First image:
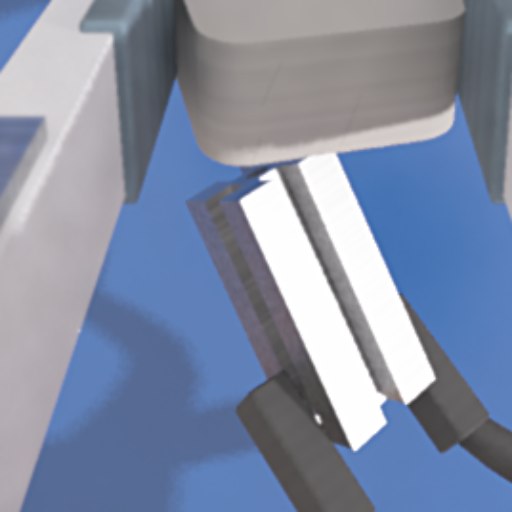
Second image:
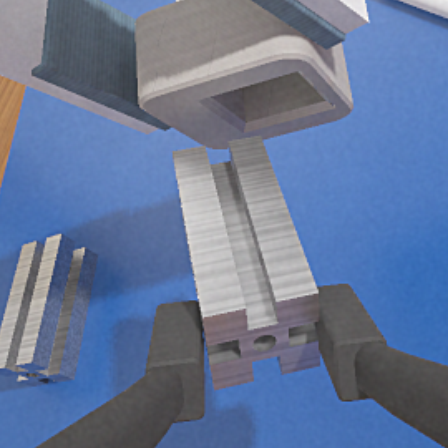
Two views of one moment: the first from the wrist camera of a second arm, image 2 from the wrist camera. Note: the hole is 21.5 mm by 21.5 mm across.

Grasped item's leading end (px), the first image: [256, 172]
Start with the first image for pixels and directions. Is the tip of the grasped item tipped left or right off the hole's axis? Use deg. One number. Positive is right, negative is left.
-25
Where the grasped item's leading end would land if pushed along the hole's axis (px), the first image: [257, 97]
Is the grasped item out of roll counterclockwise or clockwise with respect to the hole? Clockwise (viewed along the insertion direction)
Clockwise
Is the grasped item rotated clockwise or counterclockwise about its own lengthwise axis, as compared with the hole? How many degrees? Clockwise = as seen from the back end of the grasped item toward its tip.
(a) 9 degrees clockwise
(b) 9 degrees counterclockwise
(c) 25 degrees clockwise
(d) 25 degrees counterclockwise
c
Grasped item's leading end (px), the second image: [220, 177]
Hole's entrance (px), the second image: [269, 104]
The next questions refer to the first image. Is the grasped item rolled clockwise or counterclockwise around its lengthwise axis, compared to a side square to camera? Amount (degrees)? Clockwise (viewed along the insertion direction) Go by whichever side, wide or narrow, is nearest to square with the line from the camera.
28 degrees clockwise
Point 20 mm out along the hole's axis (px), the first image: [326, 176]
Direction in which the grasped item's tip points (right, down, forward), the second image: [-0.20, -0.52, 0.83]
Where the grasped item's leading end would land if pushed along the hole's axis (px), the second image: [214, 116]
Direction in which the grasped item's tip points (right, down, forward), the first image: [-0.40, -0.91, -0.10]
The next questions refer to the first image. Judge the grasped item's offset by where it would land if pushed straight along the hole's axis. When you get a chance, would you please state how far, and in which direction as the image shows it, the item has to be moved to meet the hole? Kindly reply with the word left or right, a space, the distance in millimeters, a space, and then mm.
right 12.3 mm
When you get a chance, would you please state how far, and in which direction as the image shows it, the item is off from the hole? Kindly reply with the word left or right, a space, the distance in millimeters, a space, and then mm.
left 12.3 mm
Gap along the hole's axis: 15.4 mm
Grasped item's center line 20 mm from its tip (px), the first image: [302, 274]
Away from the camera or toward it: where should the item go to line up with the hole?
Away from it
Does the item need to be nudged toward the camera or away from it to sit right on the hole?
Away from it
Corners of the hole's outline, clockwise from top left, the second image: [207, 101], [295, 75], [327, 107], [246, 129]
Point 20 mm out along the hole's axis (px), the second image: [280, 186]
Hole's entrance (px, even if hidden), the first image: [330, 82]
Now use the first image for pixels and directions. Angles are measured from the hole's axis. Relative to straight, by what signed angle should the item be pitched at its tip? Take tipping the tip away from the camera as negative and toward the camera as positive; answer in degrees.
+21°
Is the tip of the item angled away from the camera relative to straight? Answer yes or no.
yes
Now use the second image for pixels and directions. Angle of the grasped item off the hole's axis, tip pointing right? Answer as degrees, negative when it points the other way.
-7
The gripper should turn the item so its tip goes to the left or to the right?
So the tip goes to the right.
